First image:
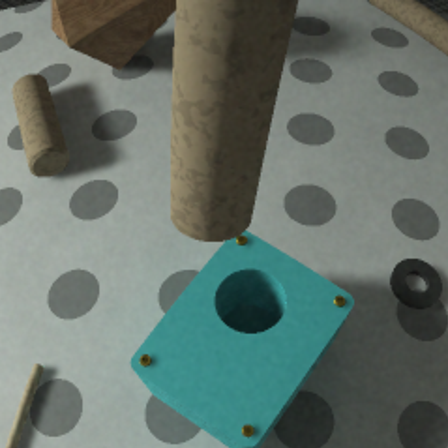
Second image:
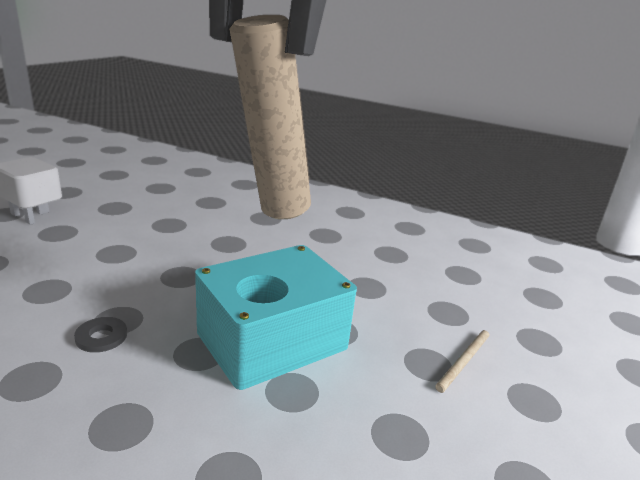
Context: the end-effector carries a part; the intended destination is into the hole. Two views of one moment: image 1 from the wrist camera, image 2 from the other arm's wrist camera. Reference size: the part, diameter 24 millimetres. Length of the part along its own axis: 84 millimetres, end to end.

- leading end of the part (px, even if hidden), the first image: (210, 217)
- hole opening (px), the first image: (250, 300)
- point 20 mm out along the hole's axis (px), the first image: (251, 277)
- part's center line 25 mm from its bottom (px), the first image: (217, 152)
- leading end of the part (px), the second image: (286, 208)
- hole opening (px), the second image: (262, 288)
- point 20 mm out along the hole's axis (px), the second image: (264, 256)
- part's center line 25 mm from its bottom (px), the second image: (279, 160)
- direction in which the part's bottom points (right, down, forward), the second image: [0.08, 0.81, 0.57]
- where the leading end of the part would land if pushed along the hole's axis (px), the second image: (280, 298)
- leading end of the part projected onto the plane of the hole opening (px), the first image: (218, 290)
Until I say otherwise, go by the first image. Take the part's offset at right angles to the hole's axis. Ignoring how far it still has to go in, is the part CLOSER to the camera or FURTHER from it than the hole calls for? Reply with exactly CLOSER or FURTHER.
FURTHER
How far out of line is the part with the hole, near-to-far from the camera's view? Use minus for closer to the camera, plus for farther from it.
+4.9 mm
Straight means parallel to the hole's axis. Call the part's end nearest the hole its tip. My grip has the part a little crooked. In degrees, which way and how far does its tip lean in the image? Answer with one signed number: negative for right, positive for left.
7°
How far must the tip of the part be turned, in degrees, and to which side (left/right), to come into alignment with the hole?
7 degrees, right
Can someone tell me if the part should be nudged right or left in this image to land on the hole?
It should be nudged right.
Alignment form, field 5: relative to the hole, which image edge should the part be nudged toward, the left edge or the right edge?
Right edge
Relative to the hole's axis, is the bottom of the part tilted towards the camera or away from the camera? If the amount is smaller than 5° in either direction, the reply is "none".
towards
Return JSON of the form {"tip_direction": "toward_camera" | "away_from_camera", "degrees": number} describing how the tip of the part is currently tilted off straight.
{"tip_direction": "toward_camera", "degrees": 11}
